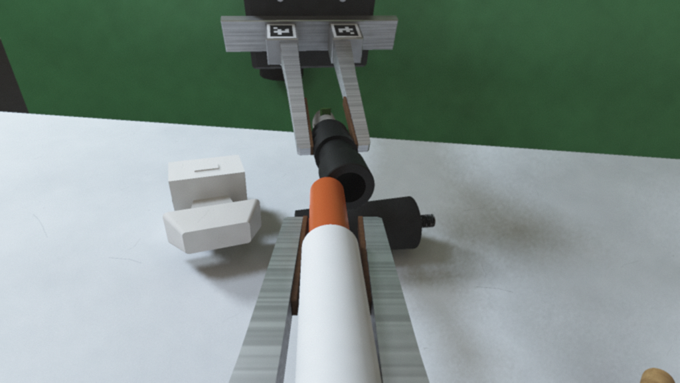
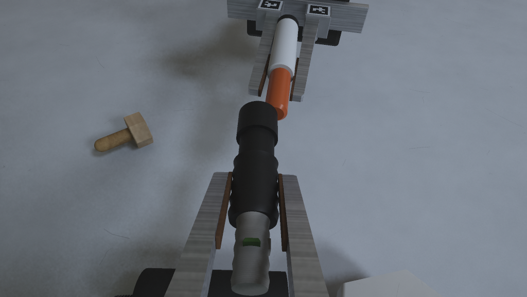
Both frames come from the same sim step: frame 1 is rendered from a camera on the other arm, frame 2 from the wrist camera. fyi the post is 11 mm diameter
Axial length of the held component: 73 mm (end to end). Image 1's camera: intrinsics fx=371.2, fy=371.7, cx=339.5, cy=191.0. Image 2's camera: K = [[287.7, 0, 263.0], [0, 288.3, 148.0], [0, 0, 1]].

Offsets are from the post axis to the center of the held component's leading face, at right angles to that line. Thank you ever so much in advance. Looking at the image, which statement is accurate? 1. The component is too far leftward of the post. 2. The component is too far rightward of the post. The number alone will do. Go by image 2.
1
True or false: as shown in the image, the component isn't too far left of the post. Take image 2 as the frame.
False
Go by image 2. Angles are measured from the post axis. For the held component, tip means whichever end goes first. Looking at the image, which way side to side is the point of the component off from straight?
Left
